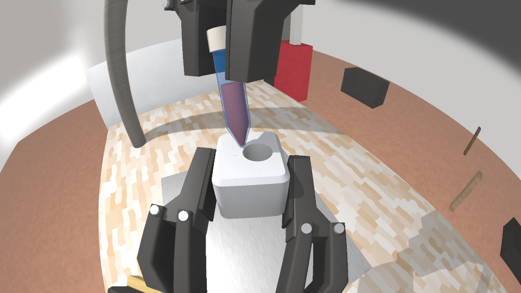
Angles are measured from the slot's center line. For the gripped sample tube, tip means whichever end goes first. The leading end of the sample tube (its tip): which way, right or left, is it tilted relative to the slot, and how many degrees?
Right, 6°
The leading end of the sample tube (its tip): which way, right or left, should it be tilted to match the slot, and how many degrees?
Left, 6°
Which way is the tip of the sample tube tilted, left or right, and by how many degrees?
Right, 6 degrees
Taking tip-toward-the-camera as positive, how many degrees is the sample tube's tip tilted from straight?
9 degrees
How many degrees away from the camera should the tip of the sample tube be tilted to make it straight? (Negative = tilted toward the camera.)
9°
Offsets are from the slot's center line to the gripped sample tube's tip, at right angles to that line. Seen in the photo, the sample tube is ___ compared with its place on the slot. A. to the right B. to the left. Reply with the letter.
B
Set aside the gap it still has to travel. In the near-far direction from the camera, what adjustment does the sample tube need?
Move it nearer the camera.
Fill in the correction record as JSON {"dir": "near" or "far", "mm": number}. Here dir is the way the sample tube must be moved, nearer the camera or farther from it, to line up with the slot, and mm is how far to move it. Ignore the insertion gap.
{"dir": "near", "mm": 5}
